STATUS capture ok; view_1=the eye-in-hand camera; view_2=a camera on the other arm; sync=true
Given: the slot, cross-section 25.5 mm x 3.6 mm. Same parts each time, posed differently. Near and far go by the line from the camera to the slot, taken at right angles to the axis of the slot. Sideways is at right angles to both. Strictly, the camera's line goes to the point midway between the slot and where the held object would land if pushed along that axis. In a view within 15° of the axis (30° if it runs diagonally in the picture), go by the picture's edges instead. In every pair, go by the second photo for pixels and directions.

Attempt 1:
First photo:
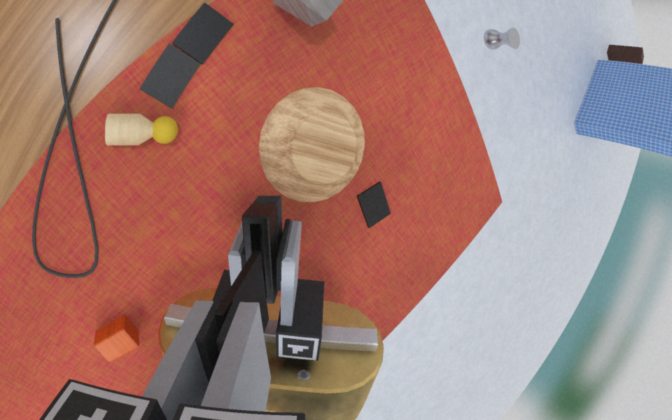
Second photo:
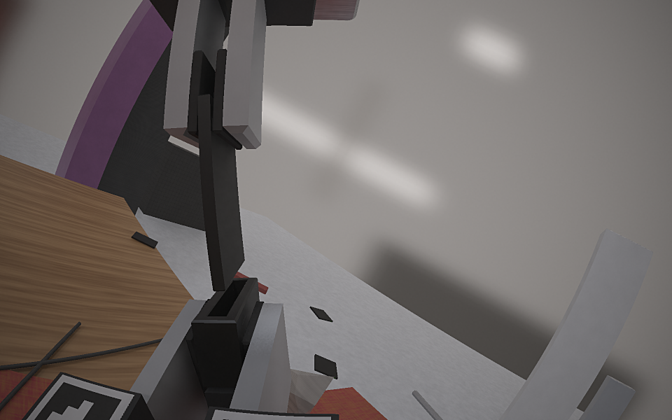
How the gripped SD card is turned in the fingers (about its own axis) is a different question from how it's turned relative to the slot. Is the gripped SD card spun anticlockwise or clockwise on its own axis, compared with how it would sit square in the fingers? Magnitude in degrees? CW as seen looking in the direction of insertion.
0 degrees
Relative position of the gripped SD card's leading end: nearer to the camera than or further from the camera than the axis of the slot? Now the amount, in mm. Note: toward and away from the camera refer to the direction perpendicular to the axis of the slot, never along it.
5.3 mm nearer
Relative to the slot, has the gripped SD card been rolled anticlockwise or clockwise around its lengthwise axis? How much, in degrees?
2 degrees anticlockwise
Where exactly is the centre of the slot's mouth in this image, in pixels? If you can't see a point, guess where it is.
(230, 294)
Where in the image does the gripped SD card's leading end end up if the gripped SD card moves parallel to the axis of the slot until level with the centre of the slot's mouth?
(234, 302)

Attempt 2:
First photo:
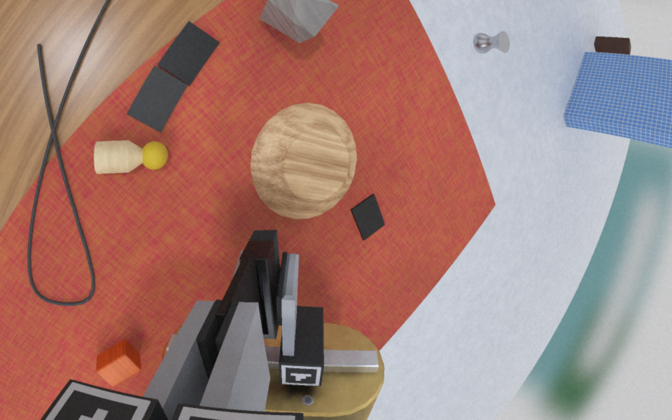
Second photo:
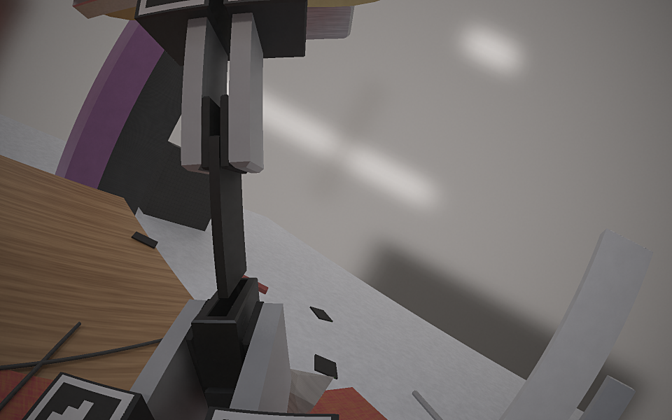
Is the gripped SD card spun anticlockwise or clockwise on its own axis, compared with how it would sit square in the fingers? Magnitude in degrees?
0 degrees
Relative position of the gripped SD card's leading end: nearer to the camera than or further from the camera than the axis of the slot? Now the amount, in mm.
6.2 mm further
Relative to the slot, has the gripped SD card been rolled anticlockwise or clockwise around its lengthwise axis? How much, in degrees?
0 degrees
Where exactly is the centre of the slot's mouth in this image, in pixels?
(230, 294)
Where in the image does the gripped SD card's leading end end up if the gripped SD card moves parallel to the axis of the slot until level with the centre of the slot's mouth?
(234, 286)

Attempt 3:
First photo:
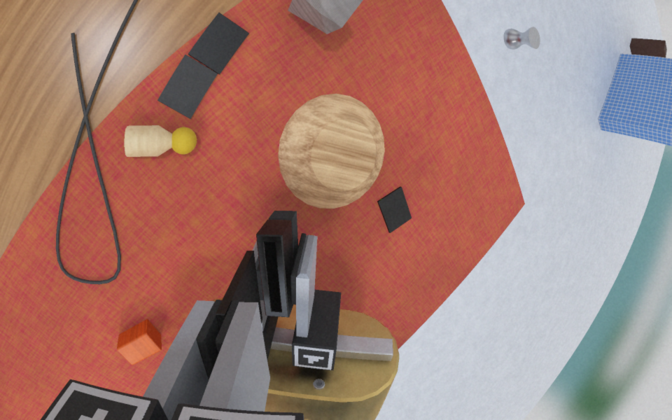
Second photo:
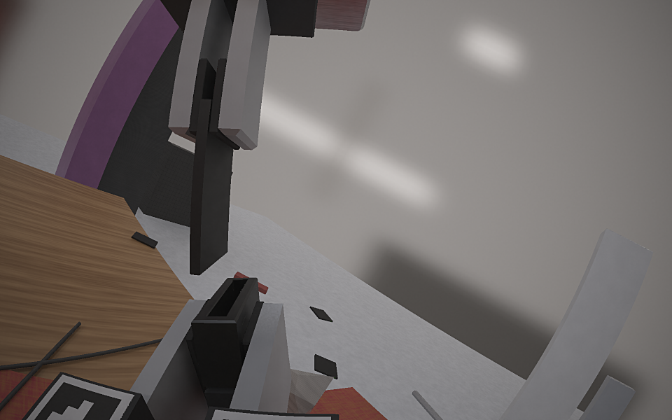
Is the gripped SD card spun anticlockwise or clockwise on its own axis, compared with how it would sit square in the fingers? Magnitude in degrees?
0 degrees
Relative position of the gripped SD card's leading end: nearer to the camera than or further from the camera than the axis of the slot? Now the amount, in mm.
2.1 mm further
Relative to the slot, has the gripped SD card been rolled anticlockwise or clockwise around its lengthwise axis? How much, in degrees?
0 degrees
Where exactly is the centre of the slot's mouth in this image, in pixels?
(230, 294)
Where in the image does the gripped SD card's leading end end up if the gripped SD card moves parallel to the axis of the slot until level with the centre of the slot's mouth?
(214, 293)
